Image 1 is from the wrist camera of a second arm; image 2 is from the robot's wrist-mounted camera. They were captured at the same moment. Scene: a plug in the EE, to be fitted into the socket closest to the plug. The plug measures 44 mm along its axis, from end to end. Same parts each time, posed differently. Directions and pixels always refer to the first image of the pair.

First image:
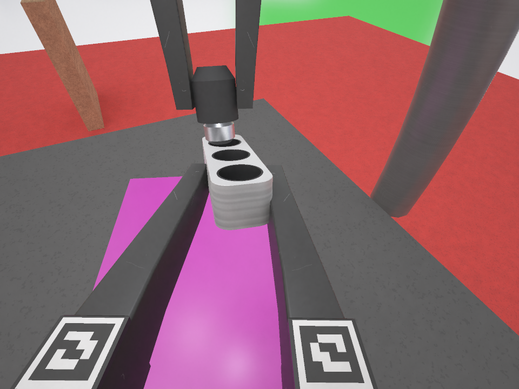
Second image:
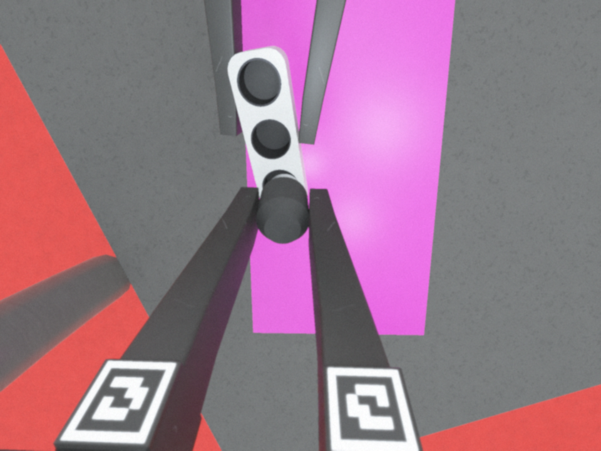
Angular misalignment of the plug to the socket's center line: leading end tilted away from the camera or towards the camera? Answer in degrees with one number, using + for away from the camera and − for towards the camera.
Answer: 1

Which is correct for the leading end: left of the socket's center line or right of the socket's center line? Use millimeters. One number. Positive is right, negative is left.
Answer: -2.4

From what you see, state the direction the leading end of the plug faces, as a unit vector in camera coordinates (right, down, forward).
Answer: [0.05, 0.89, 0.46]

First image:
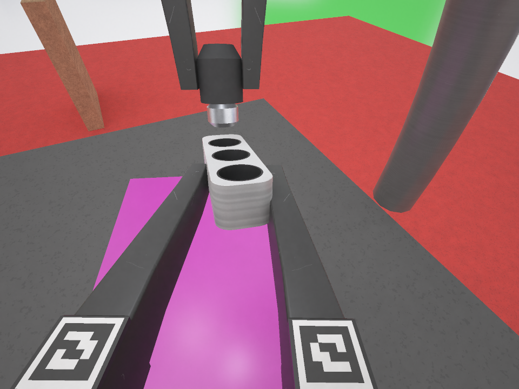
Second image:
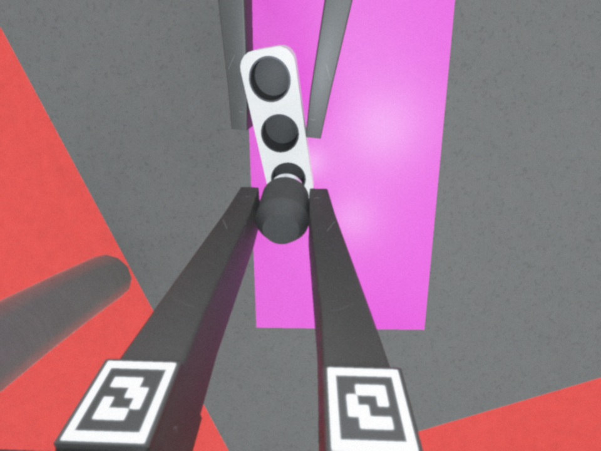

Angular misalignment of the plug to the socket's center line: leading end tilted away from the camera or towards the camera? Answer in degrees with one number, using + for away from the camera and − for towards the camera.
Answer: 0

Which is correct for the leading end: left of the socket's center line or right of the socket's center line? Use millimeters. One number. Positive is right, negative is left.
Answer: 0.0

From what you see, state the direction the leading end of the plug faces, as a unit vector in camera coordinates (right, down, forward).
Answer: [0.00, 0.90, 0.44]

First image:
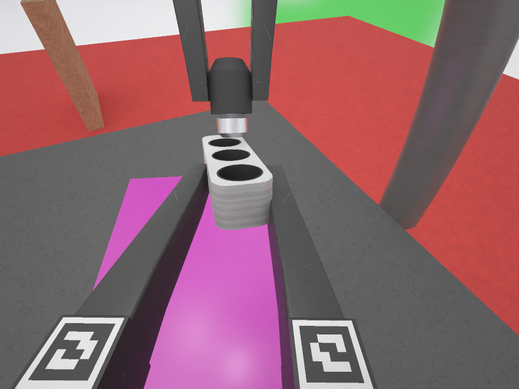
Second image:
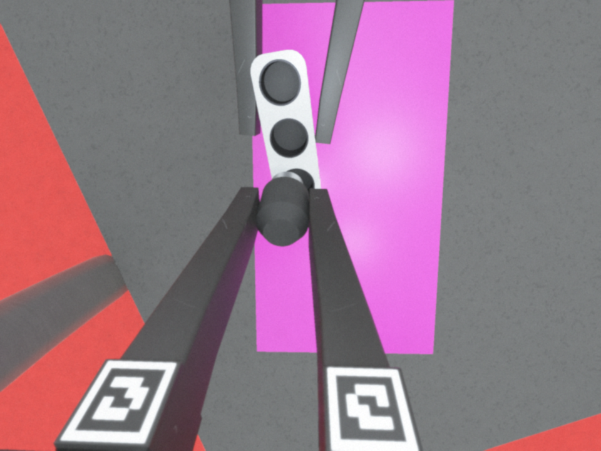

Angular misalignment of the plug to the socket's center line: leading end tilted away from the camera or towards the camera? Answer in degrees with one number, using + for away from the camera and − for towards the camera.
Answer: -10

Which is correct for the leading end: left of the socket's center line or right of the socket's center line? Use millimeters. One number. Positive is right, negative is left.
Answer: 5.3

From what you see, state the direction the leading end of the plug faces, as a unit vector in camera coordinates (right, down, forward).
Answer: [0.02, 0.96, 0.28]

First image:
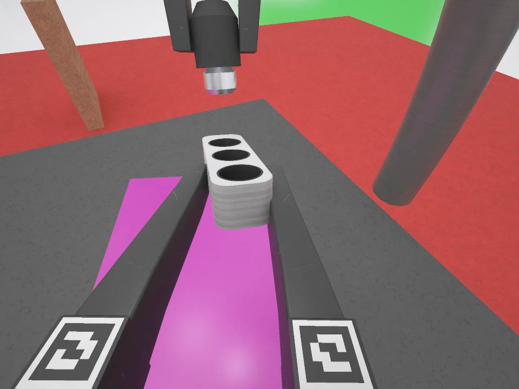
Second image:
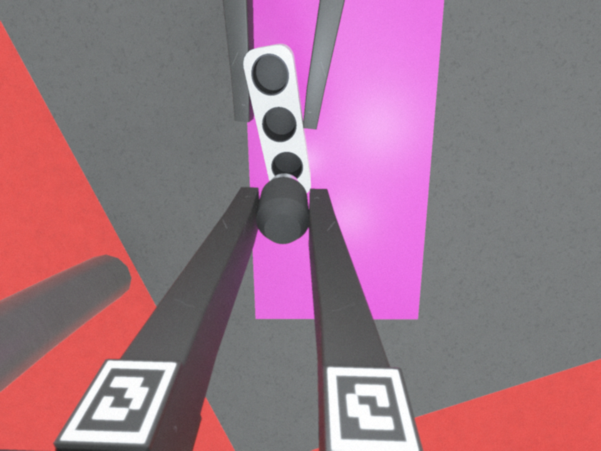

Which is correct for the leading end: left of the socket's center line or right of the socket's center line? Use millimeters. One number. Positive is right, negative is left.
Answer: 0.0

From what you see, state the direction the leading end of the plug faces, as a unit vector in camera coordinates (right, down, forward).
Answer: [0.04, 0.89, 0.44]
